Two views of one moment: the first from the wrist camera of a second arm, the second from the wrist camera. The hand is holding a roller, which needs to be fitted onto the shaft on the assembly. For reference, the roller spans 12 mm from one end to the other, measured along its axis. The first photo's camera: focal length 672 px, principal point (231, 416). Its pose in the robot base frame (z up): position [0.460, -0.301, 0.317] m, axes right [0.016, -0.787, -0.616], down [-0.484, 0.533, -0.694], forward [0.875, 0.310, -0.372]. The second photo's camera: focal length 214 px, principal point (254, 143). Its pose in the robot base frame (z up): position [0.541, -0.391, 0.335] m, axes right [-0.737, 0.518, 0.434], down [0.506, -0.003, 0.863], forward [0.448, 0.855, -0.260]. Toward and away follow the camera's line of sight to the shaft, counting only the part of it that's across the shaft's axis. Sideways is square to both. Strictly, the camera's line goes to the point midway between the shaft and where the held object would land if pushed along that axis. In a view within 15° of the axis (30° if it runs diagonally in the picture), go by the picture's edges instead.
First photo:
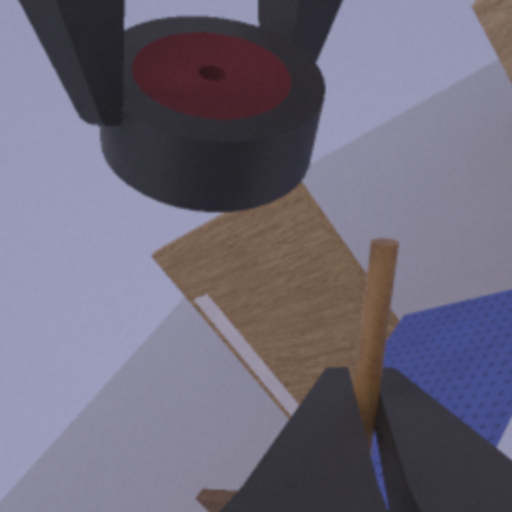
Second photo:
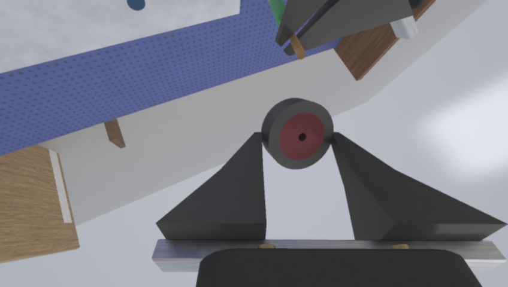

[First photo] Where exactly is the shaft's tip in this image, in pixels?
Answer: (384, 241)
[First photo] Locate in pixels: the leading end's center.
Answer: (206, 147)
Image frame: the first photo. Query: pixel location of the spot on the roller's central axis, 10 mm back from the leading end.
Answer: (211, 86)
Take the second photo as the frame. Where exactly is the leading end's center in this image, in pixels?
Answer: (291, 130)
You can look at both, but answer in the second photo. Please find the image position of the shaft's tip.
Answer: (301, 55)
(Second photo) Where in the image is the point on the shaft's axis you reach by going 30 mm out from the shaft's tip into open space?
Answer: (317, 89)
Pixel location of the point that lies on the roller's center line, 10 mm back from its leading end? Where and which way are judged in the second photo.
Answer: (300, 135)
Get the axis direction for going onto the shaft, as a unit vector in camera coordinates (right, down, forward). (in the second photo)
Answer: [-0.01, -0.67, 0.74]
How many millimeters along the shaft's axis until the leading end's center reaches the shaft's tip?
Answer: 8.1 mm
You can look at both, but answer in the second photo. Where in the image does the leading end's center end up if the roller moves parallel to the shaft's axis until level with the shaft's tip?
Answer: (289, 120)
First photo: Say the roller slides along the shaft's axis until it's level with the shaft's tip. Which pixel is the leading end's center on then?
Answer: (206, 200)
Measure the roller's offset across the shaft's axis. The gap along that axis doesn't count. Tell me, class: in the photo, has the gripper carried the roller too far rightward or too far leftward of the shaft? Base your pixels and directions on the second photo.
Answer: It has carried it too far leftward.
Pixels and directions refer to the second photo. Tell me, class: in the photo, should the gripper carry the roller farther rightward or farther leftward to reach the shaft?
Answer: It should carry it farther rightward.
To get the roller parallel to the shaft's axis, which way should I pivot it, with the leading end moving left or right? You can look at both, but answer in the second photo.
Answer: right
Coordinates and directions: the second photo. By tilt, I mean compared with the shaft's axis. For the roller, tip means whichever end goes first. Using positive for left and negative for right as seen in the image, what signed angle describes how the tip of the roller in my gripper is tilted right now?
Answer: 22°
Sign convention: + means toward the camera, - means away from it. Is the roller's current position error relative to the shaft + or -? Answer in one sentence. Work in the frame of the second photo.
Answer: The error is -.
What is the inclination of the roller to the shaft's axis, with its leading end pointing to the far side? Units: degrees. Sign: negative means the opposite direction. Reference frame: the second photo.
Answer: 15
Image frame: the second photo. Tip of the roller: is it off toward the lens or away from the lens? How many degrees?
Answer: Away from the lens, 15°
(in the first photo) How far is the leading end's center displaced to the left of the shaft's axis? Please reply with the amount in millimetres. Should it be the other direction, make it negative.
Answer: 26.0
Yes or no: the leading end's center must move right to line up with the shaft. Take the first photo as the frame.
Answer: yes
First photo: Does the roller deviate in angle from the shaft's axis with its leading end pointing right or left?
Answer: left
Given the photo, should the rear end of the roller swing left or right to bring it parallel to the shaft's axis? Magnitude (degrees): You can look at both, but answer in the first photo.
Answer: left, 7°
